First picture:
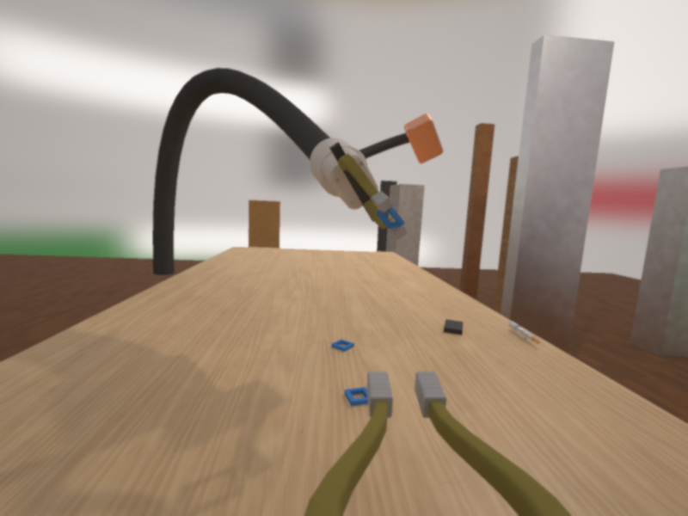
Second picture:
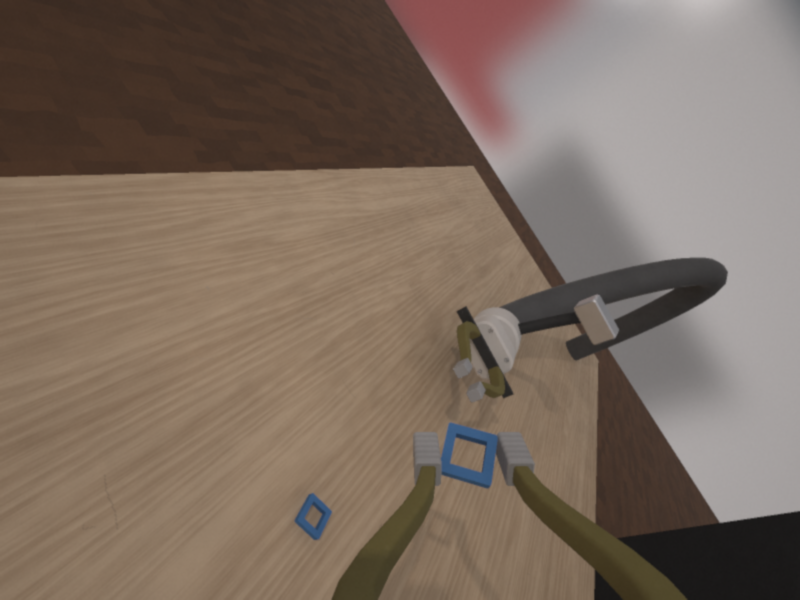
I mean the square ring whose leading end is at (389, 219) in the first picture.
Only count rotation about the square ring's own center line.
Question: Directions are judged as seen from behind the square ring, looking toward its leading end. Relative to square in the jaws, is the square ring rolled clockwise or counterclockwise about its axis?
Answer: Clockwise
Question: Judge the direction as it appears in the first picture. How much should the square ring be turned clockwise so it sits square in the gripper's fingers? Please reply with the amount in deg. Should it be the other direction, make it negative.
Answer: 16
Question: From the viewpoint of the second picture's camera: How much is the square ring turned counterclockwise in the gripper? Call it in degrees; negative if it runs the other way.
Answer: -16
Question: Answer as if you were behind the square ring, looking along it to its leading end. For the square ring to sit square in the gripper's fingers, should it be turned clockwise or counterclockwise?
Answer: Counterclockwise
